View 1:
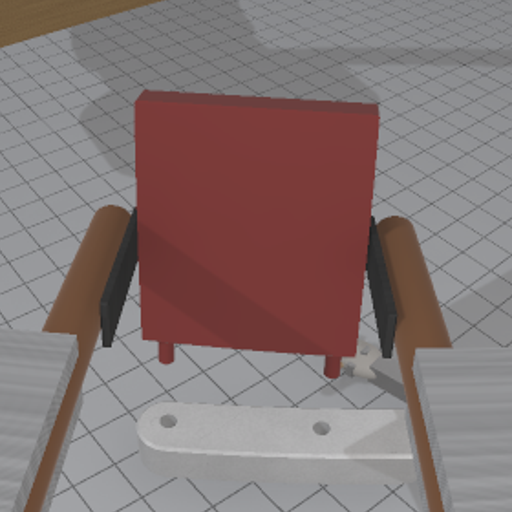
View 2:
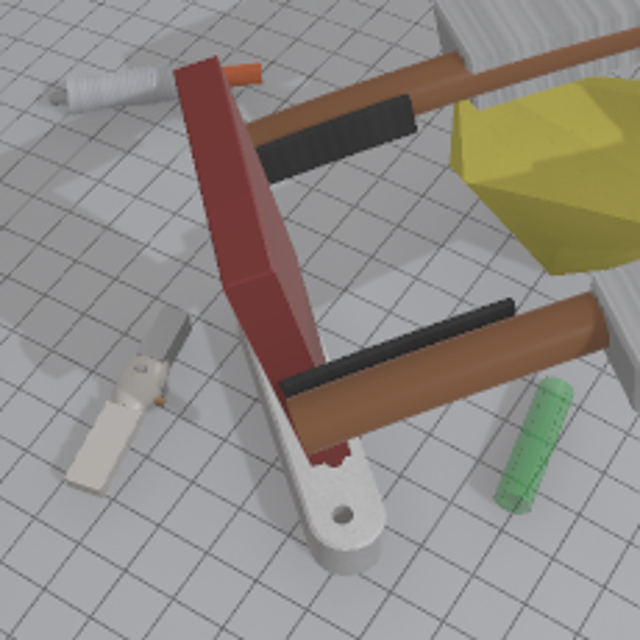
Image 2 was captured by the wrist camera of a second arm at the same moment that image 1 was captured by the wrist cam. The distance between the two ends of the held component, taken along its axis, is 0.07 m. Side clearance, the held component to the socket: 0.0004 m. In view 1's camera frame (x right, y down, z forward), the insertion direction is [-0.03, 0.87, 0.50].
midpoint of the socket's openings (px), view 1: [244, 425]
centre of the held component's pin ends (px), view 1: [248, 369]
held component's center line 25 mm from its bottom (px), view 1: [251, 285]
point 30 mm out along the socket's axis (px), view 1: [247, 353]
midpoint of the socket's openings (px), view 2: [315, 438]
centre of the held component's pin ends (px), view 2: [313, 376]
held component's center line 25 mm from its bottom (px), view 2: [284, 311]
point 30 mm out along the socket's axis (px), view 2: [312, 361]
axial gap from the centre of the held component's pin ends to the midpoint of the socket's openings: 24 mm
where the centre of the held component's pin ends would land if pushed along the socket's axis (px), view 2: [315, 437]
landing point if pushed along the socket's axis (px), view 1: [246, 425]
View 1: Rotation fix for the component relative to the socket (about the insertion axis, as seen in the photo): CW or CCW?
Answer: CCW
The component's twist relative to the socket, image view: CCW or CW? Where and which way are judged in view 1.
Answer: CW
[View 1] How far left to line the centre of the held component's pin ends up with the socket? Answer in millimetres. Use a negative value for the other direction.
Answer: 0
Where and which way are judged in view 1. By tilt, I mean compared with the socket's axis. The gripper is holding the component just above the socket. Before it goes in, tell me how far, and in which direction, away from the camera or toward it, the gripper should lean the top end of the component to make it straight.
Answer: 11.7 degrees, toward the camera
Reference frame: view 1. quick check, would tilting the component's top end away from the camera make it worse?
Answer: yes
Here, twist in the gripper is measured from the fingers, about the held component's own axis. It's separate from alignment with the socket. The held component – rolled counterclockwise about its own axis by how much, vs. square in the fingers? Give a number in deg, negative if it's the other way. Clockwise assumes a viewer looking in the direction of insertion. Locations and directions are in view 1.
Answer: -4.3
